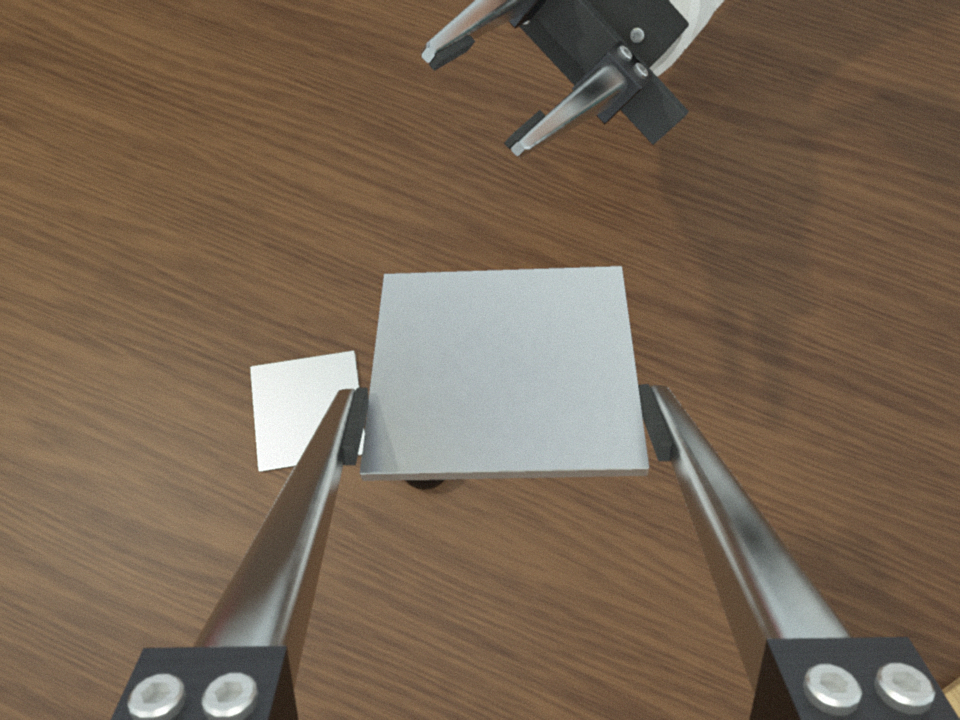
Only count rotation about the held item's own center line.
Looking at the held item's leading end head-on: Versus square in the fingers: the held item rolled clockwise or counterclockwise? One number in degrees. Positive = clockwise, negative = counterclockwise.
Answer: 3
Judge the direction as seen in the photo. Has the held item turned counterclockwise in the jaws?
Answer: yes
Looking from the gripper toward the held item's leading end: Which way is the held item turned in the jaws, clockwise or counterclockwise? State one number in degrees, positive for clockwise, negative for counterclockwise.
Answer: -3
